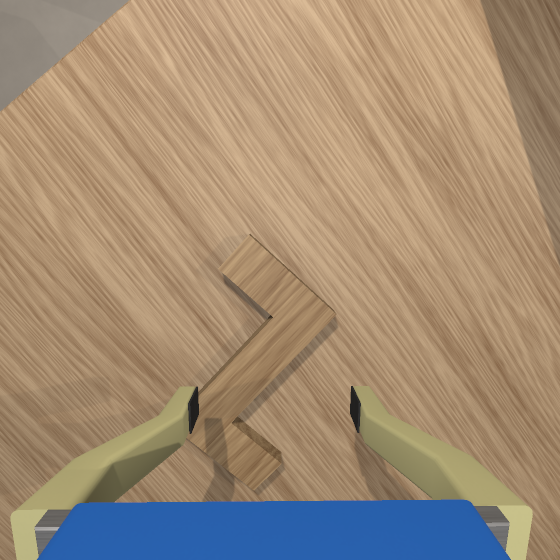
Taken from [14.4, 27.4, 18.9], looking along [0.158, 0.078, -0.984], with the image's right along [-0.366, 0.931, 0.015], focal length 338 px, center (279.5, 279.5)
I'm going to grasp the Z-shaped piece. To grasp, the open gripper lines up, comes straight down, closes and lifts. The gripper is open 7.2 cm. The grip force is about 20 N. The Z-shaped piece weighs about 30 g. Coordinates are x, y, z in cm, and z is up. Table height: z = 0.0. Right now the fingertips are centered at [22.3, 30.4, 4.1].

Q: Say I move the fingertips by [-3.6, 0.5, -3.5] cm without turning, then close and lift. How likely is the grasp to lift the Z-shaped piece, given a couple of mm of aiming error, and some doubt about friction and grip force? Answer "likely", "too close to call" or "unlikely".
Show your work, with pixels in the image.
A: Open fingertips: [242, 314] and [370, 314]
Their height above the table: 0.6 cm
Way in: clear.
The fingers overlap it by 0.4 cm from their tips.
Width at the pads: 4.1 cm
Once gripped, the pads press on it about 20° from head-on.
Weight: about 30 g
Center of mass: [252, 367], 4.1 cm horizontally from the middle of where it's gripped
The pads can hold that.
Answer: likely

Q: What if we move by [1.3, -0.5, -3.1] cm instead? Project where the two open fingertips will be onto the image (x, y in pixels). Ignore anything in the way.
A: [195, 388] and [322, 388]
